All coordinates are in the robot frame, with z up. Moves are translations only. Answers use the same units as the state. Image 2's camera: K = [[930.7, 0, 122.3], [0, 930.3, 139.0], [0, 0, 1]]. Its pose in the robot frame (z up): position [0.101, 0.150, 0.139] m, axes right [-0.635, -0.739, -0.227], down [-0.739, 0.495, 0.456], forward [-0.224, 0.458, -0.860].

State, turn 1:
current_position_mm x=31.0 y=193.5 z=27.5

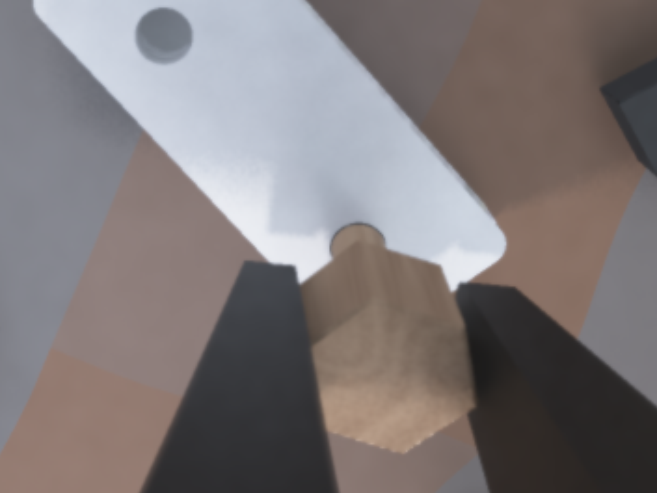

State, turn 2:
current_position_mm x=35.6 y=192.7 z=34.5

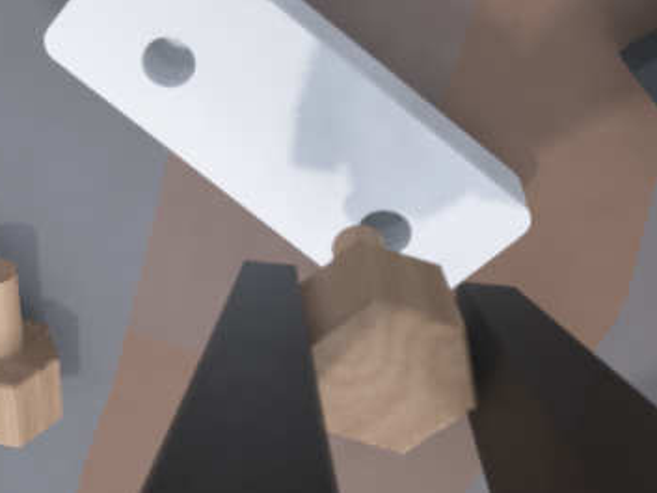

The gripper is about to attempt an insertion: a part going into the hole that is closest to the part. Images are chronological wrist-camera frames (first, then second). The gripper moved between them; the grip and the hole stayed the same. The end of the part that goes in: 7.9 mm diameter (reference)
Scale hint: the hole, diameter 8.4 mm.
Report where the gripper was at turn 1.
x=31.0 y=193.5 z=27.5
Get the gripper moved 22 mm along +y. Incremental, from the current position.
x=0.0 y=22.0 z=0.0
